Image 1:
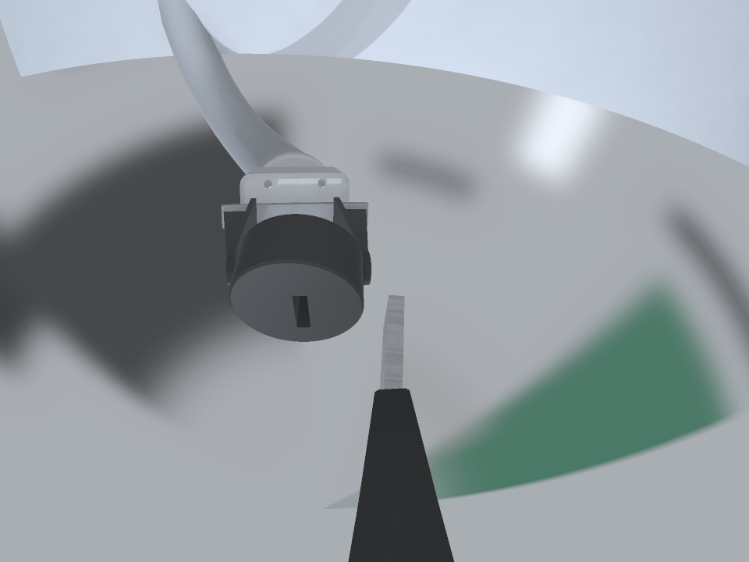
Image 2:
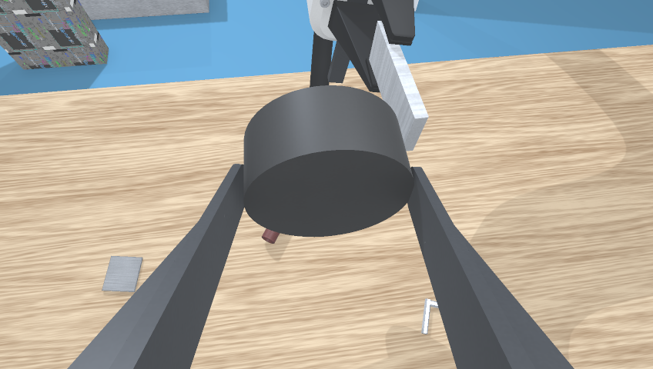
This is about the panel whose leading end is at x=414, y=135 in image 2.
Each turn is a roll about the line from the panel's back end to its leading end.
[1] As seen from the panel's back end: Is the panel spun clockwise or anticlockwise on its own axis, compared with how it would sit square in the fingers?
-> clockwise
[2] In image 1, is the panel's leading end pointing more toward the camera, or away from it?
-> away
